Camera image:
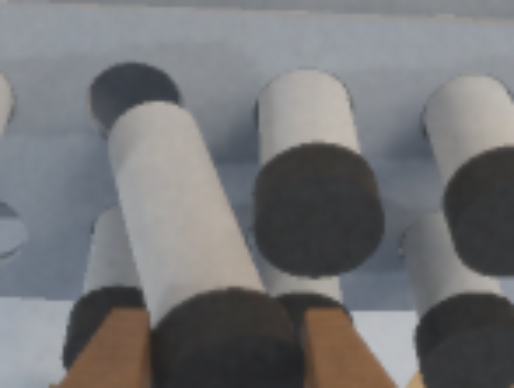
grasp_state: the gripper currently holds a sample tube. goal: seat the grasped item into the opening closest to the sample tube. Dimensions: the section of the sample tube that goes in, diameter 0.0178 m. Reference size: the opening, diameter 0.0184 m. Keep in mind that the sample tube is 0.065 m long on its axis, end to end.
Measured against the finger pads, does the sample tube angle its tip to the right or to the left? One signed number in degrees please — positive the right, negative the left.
-14
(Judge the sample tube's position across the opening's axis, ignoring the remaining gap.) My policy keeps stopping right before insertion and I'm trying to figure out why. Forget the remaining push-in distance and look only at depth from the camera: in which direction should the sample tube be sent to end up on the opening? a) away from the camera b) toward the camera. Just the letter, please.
b
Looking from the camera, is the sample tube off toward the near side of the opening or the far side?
Far side
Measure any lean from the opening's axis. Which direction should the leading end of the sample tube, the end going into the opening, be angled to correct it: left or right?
right
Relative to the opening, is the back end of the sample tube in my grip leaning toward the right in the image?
Yes
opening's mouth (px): (133, 106)
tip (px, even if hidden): (152, 139)
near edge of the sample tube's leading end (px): (157, 103)
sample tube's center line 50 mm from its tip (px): (210, 315)
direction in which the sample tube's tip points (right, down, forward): [-0.24, -0.42, 0.87]
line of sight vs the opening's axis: 32 degrees
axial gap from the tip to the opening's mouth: 3.8 mm
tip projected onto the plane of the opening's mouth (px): (154, 128)
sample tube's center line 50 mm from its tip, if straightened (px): (131, 320)
